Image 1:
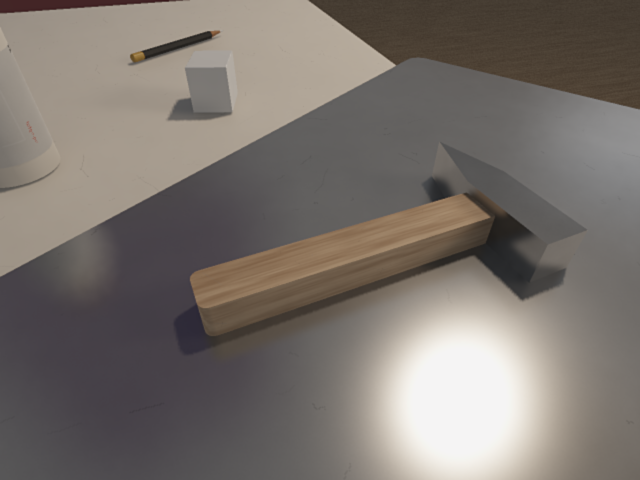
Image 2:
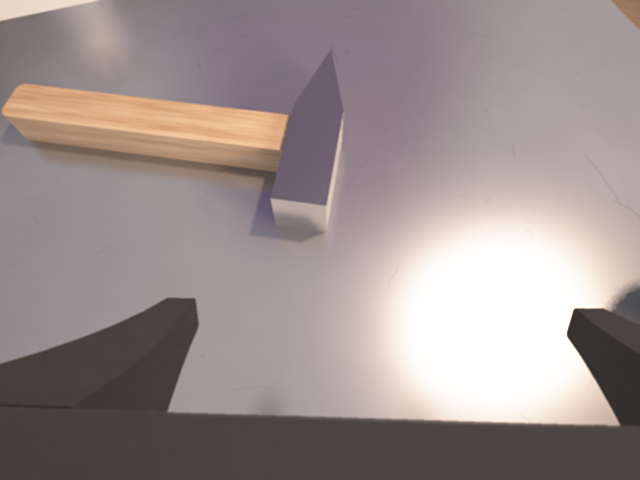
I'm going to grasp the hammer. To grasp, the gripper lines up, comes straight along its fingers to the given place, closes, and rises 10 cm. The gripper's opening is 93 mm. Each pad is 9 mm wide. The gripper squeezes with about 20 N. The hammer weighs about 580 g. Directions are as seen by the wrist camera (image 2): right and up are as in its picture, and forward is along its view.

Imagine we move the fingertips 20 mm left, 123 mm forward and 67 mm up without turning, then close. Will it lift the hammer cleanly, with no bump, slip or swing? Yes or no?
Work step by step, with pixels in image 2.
Open fingertips: (225, 150) and (397, 153)
Their height above the table: 22 mm
Way in: clear.
The fingers overlap it by 14 mm from their tips.
Width at the pads: 30 mm
Once gripped, the pads press on it about 5° from head-on.
Weight: about 580 g
Center of mass: (298, 147)
The pads can hold that.
Answer: Yes

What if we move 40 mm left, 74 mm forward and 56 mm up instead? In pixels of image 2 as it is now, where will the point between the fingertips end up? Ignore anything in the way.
(262, 153)

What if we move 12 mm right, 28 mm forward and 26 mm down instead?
(405, 384)

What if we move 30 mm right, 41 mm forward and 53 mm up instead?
(451, 142)

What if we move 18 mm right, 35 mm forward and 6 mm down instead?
(420, 315)

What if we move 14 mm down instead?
(381, 373)

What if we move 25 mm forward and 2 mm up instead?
(370, 295)

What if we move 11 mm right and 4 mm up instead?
(425, 299)

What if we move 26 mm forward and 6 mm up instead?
(369, 283)
